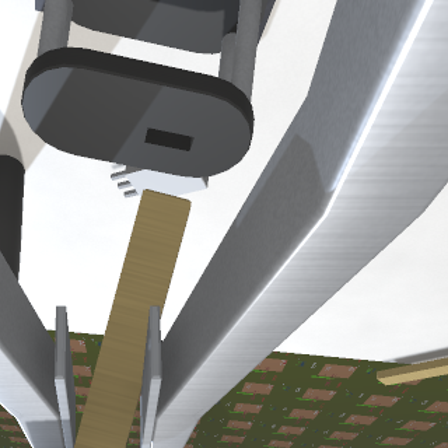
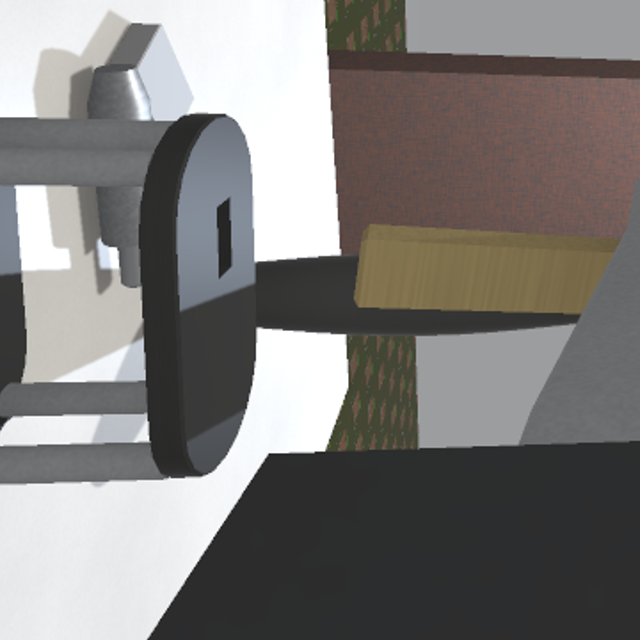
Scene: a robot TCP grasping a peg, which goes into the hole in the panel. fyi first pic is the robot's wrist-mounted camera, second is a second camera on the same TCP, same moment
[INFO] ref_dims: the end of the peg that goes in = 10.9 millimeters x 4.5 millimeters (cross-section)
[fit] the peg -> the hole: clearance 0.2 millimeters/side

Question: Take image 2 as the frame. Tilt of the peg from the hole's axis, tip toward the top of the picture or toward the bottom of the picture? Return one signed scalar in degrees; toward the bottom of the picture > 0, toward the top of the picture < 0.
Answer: -3

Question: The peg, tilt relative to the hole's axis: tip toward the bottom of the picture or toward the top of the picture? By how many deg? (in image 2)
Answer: 3° up
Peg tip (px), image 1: x=167, y=197
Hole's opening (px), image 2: x=224, y=237
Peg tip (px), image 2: x=358, y=265
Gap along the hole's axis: 22.0 mm
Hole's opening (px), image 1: x=169, y=139
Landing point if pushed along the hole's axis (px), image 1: x=178, y=106
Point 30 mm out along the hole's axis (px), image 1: x=154, y=256

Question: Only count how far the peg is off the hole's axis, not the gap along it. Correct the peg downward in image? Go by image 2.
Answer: No

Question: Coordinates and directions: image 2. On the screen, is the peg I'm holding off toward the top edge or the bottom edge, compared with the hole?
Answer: bottom
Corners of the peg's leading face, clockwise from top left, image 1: x=147, y=189, x=188, y=199, x=187, y=206, x=147, y=195
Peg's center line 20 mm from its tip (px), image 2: x=498, y=271

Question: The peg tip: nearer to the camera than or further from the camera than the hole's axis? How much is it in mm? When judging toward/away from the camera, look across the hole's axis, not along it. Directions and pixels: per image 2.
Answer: 9.5 mm nearer

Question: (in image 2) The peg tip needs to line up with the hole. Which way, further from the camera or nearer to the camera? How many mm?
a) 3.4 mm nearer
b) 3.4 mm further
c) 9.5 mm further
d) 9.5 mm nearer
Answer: c

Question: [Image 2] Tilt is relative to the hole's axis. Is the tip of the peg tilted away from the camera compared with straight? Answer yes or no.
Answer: no

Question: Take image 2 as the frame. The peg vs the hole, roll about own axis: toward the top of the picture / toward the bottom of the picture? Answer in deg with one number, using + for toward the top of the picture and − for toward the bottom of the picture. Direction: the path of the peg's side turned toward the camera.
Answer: -7

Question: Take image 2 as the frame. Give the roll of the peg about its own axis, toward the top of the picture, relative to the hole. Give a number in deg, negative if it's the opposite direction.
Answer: -7
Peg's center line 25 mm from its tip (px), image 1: x=137, y=308
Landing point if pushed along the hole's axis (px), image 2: x=194, y=265
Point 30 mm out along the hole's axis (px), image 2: x=427, y=238

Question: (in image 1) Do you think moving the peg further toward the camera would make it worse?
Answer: Yes

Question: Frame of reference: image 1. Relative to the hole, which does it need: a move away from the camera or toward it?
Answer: away
